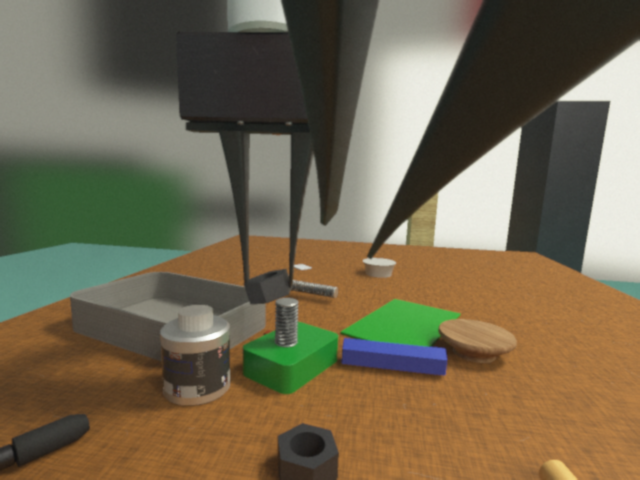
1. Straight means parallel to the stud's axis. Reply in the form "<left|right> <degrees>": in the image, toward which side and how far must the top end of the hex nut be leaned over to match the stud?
right 18

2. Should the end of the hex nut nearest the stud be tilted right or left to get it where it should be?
left

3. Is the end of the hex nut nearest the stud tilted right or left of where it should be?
right

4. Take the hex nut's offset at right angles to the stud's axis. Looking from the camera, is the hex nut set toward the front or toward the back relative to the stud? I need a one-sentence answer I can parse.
It is set toward the front.

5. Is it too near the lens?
Yes

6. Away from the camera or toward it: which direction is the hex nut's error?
Toward the camera.

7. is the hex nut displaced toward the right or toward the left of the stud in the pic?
toward the left

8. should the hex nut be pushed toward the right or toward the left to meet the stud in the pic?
toward the right

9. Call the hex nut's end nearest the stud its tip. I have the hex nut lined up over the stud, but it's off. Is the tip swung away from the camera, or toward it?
Toward the camera.
